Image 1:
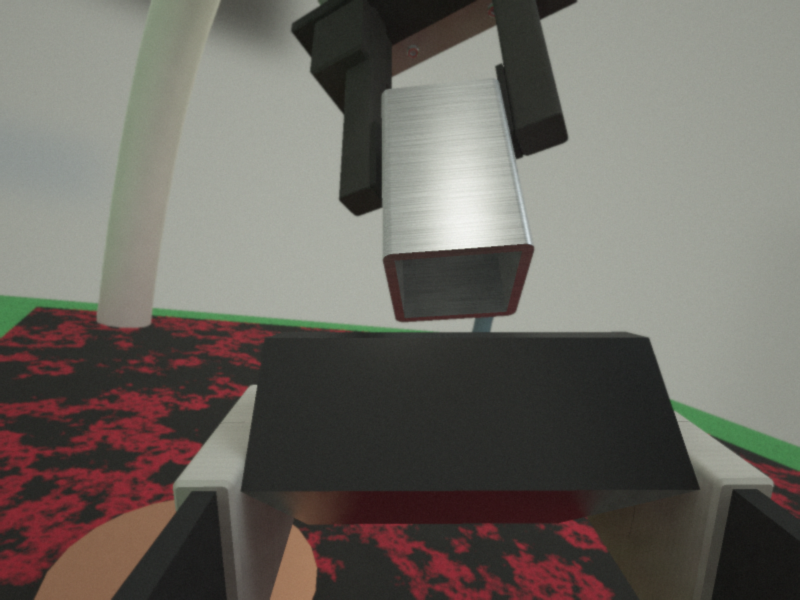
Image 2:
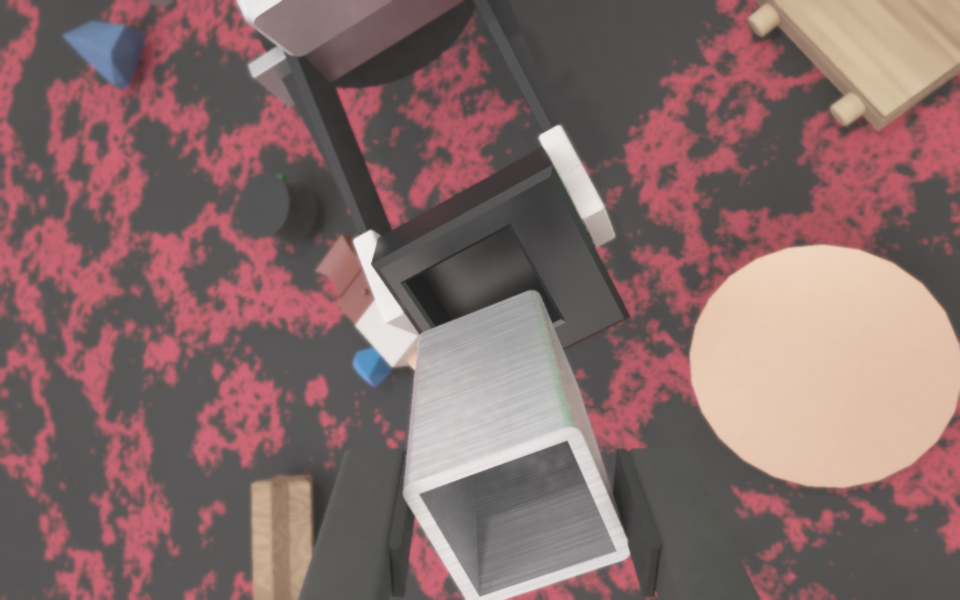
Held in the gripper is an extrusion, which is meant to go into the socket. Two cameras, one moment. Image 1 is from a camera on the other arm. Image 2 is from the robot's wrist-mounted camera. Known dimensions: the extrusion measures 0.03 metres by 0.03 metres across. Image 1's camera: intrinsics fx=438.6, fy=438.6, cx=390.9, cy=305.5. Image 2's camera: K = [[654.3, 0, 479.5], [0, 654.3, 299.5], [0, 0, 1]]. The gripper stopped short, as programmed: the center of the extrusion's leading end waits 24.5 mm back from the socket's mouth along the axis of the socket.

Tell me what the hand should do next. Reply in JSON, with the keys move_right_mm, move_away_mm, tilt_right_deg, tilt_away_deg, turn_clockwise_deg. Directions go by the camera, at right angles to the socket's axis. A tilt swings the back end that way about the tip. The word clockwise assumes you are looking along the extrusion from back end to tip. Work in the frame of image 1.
{"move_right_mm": 1.0, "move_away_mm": -4.6, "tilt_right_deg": 0, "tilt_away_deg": 1, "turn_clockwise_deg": -6}
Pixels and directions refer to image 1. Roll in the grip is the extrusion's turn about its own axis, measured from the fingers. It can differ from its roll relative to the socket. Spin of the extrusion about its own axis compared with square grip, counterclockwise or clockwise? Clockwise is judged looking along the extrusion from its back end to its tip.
Counterclockwise
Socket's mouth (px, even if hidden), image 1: (470, 385)
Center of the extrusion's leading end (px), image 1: (456, 288)
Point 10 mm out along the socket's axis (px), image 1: (465, 337)
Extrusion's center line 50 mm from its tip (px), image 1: (440, 136)
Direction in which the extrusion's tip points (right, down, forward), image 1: [0.01, 0.87, -0.49]
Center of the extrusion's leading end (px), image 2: (499, 364)
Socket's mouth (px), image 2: (484, 302)
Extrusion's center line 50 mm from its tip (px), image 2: (520, 517)
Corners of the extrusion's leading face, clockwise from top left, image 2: (414, 335), (537, 287), (580, 391), (466, 433)
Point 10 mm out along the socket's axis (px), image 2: (486, 320)
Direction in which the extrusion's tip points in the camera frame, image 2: [-0.04, -0.42, 0.91]
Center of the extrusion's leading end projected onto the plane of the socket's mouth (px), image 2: (493, 316)
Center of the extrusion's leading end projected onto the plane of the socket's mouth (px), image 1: (466, 394)
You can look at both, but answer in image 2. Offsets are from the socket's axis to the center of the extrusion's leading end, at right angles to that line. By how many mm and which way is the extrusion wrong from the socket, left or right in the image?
1.9 mm right
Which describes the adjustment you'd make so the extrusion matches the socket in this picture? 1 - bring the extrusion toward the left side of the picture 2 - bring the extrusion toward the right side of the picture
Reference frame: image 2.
1
